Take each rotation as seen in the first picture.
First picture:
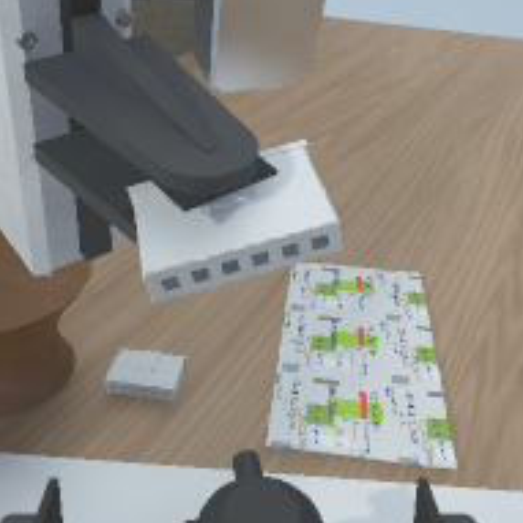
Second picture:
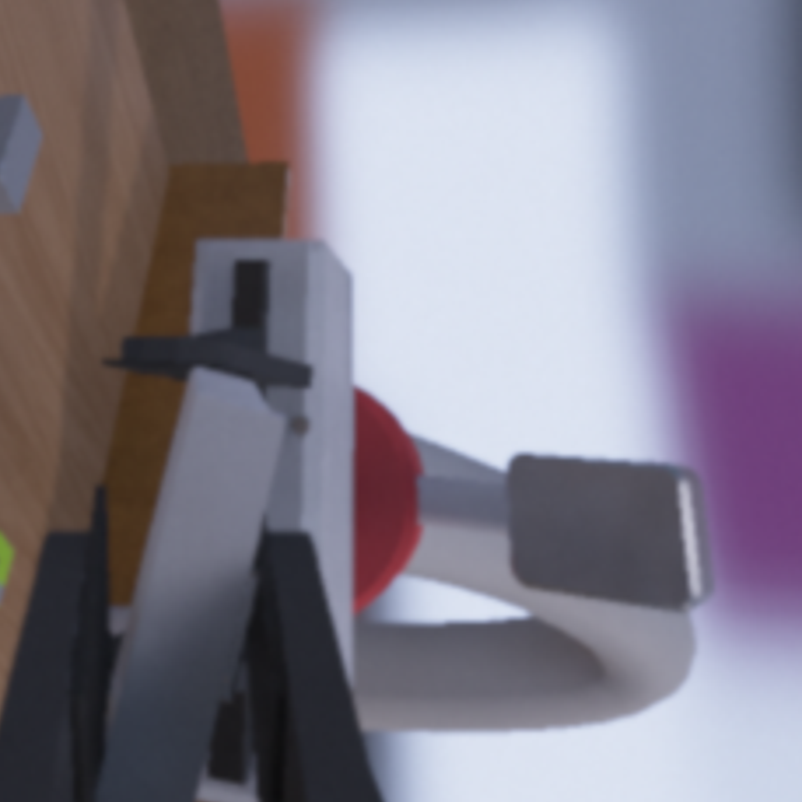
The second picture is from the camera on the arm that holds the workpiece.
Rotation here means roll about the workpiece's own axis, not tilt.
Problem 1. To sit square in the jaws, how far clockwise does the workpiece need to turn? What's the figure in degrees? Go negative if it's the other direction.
15

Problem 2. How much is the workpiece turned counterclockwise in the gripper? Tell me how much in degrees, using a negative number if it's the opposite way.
15
